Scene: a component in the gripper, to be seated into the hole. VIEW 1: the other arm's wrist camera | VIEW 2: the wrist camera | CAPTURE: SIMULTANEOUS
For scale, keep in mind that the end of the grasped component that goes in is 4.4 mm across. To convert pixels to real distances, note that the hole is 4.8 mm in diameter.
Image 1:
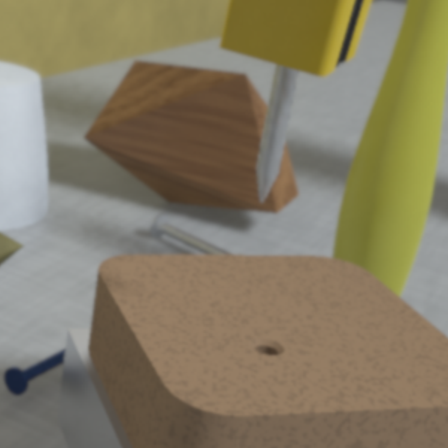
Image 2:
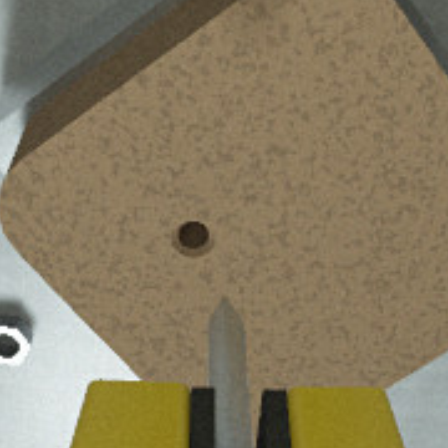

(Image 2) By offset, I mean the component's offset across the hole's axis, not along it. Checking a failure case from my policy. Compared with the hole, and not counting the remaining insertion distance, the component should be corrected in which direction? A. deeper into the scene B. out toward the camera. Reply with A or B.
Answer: A
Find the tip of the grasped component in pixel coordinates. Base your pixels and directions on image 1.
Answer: (261, 202)
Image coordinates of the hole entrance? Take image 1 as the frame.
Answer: (267, 346)
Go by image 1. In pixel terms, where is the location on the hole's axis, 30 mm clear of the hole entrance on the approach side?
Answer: (296, 205)
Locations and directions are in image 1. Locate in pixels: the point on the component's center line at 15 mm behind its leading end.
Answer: (275, 127)
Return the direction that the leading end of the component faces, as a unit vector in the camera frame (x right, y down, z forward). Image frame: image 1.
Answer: [-0.12, 0.93, 0.35]
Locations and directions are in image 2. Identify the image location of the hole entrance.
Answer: (193, 238)
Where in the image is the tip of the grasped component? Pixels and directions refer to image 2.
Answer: (224, 297)
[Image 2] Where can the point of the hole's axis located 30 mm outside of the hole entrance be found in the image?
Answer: (193, 354)
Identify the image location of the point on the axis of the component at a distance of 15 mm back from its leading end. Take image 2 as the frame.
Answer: (227, 369)
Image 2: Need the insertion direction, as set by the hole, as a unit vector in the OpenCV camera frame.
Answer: [0.02, -0.34, 0.94]
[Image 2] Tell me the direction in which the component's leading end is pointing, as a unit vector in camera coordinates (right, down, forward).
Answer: [0.02, -0.34, 0.94]
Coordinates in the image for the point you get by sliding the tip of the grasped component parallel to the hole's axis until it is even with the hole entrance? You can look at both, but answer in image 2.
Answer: (219, 196)
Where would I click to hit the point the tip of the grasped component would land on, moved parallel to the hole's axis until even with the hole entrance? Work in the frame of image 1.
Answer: (237, 329)
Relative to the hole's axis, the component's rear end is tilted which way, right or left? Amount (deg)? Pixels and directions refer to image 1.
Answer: 0 deg
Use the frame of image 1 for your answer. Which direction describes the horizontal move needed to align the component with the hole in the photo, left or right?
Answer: Right
